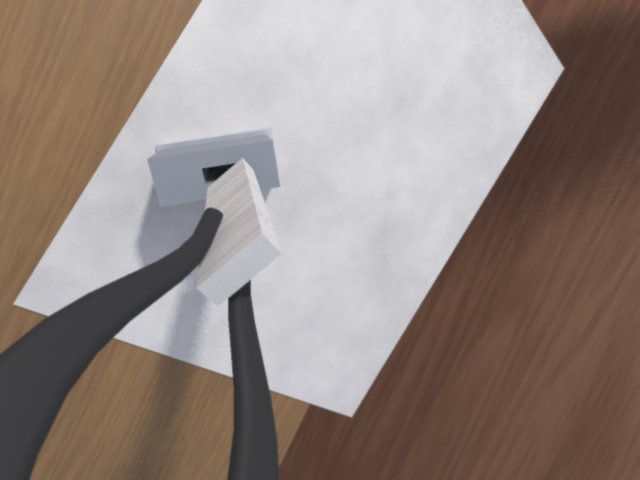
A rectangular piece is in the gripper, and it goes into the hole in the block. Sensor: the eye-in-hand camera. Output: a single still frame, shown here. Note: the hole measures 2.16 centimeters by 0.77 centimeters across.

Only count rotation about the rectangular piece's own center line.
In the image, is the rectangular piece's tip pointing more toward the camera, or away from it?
away
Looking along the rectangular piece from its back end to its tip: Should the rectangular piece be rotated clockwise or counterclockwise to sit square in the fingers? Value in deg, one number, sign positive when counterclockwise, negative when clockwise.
8
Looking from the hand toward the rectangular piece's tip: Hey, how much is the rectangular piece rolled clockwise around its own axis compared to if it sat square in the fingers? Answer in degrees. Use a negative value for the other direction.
8
